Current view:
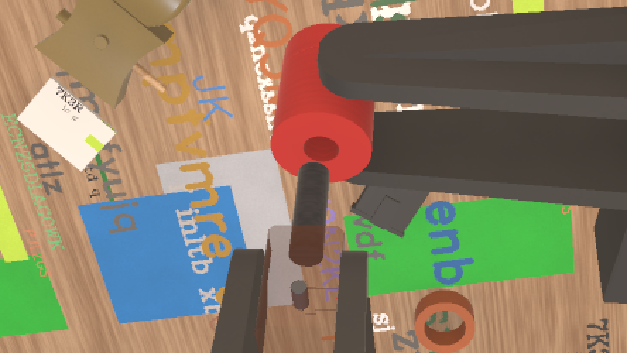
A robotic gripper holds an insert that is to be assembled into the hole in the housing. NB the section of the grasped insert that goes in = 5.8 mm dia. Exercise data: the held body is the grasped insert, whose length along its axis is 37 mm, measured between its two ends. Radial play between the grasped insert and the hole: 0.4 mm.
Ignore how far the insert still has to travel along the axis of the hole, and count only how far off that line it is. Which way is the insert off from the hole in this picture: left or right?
left

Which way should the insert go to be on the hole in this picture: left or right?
right

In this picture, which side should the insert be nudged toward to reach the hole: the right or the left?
It should be nudged toward the right.

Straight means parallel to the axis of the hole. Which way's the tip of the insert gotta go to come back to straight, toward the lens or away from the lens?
Toward

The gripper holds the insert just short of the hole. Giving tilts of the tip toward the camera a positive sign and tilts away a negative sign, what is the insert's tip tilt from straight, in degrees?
-2.3°

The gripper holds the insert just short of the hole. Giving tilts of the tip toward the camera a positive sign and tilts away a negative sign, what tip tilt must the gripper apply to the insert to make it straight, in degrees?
+2.3°

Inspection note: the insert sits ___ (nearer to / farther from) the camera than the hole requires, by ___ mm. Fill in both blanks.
Farther from, 1.3 mm

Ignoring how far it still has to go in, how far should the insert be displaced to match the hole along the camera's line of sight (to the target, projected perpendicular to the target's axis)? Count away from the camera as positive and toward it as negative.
-1.3 mm
